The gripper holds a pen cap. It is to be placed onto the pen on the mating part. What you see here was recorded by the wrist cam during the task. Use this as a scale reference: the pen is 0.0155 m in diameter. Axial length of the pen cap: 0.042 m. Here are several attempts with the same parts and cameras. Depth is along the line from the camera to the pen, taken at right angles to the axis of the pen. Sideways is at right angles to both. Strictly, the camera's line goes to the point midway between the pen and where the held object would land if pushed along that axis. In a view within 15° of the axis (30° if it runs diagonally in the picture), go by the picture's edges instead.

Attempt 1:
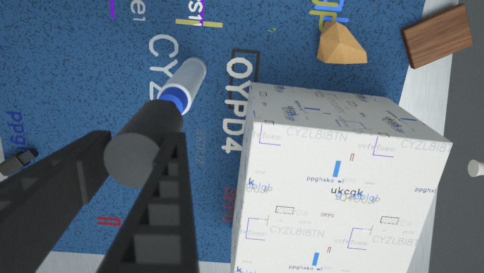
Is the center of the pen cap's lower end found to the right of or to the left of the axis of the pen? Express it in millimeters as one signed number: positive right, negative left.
0
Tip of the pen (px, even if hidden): (165, 113)
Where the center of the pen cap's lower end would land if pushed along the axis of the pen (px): (165, 113)

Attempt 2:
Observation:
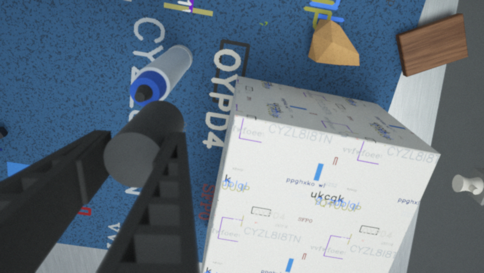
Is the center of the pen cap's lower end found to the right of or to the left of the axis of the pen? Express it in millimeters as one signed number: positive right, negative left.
+9
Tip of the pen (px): (139, 97)
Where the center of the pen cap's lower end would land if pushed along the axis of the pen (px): (162, 121)

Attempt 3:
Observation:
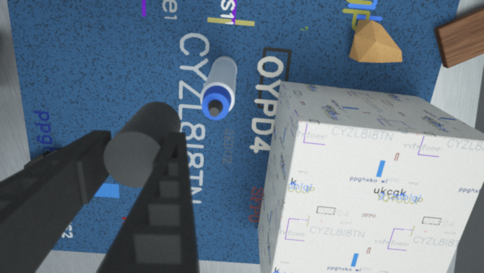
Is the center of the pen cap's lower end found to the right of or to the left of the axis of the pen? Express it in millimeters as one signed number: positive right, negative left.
-21
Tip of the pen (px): (214, 112)
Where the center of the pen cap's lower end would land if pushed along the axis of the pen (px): (162, 117)

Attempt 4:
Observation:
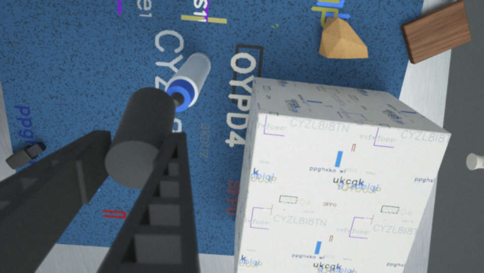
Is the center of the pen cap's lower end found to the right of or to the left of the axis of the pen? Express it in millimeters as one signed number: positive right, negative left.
-6
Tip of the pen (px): (174, 104)
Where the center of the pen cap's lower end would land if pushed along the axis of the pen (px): (161, 96)

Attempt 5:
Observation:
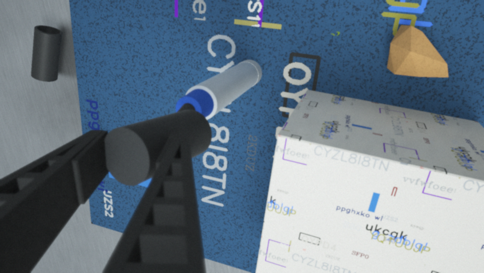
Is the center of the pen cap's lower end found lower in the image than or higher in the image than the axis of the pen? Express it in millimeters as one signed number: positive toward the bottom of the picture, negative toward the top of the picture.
+9
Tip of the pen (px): (179, 116)
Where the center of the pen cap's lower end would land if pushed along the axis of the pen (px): (197, 128)

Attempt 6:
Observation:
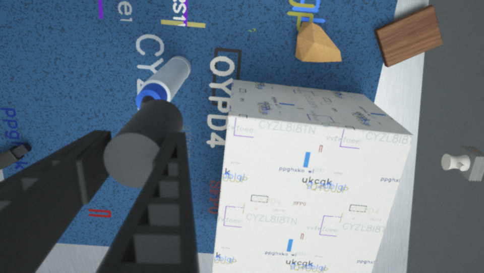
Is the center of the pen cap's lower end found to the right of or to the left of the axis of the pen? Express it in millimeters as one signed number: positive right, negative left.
+14
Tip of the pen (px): (144, 107)
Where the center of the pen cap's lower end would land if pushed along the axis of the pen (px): (171, 104)

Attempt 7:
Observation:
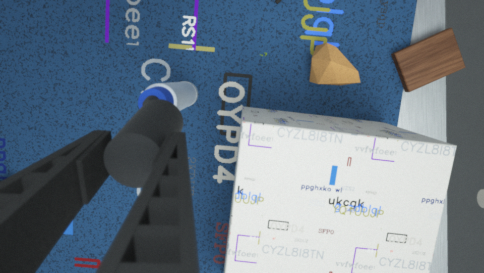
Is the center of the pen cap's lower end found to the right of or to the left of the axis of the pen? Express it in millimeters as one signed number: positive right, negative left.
+6
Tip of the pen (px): (147, 104)
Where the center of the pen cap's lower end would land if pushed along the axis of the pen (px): (161, 120)

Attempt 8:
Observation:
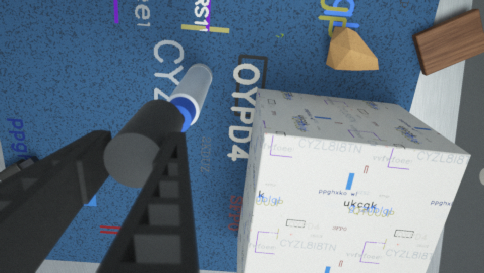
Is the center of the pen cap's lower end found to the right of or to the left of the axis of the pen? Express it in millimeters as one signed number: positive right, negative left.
-6
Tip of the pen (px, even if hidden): (173, 125)
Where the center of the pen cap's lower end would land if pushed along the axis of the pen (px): (161, 119)
